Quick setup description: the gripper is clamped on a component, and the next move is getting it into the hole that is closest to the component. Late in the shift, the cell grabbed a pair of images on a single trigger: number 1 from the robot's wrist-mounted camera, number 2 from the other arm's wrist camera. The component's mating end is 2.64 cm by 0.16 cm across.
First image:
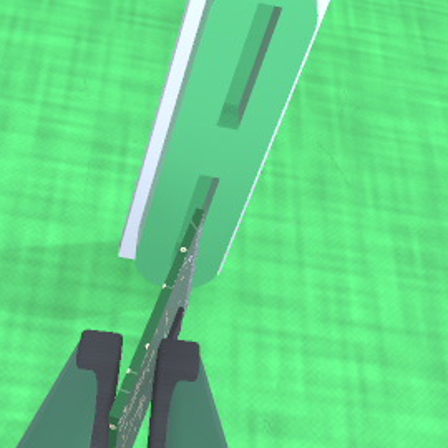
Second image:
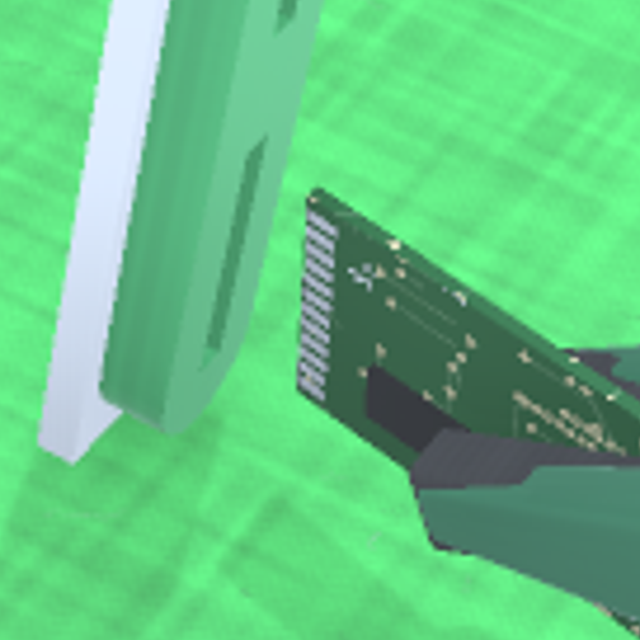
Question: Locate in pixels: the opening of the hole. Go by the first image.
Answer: (193, 223)

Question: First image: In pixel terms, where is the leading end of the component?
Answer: (192, 258)

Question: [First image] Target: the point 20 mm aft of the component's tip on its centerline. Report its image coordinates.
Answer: (158, 340)

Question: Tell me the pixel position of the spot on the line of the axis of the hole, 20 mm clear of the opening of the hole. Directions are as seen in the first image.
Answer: (186, 313)

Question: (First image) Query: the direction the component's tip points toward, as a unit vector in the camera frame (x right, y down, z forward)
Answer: [0.28, -0.54, 0.79]

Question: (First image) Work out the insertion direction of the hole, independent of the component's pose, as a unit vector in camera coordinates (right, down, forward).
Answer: [0.05, -0.67, 0.74]

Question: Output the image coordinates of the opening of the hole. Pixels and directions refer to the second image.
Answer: (232, 256)

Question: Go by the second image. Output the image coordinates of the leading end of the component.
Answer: (305, 290)

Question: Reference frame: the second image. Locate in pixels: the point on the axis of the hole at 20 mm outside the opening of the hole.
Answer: (412, 347)

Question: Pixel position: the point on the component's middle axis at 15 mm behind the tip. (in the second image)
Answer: (421, 371)

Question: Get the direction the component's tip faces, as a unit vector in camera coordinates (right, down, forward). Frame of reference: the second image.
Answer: [-0.65, -0.56, 0.52]

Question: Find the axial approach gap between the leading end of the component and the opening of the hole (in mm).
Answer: 8 mm

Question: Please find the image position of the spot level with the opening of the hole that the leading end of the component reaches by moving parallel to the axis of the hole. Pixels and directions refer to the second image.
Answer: (234, 254)

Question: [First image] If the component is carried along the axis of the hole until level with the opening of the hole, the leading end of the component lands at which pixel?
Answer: (194, 224)

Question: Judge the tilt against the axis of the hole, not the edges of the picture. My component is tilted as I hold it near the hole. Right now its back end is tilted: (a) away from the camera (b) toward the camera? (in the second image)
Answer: b

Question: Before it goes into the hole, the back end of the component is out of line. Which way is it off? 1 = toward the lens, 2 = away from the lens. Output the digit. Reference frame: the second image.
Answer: 1

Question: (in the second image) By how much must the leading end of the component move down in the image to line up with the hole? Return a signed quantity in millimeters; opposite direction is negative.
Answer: 0

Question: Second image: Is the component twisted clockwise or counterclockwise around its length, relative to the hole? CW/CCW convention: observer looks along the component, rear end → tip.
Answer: Counterclockwise

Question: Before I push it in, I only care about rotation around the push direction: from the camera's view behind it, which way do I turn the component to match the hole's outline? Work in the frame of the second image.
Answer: Clockwise

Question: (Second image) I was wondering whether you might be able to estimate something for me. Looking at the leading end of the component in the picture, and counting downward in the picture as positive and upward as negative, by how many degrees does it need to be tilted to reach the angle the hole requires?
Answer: +7°

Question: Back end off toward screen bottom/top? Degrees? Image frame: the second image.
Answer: Toward screen bottom, 7°

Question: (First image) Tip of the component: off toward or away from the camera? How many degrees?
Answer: Away, 7°

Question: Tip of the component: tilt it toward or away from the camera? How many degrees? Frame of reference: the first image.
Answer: Toward, 7°
